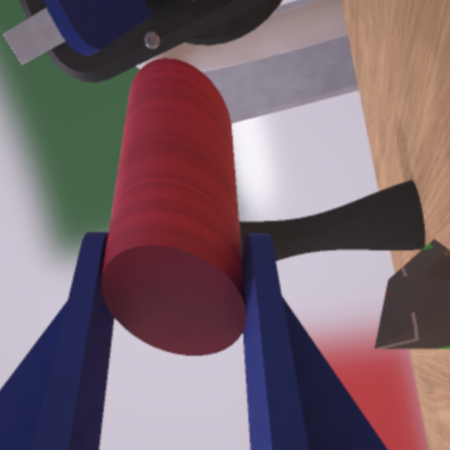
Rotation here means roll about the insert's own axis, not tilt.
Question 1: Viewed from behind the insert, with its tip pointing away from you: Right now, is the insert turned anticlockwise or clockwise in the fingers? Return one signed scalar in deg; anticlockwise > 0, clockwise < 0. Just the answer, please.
+20
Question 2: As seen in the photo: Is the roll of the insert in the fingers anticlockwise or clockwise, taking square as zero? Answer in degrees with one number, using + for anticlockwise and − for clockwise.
+20
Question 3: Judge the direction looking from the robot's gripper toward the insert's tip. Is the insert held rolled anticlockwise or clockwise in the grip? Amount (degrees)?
Anticlockwise, 20°
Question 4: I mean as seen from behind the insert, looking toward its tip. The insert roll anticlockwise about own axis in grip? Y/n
Yes
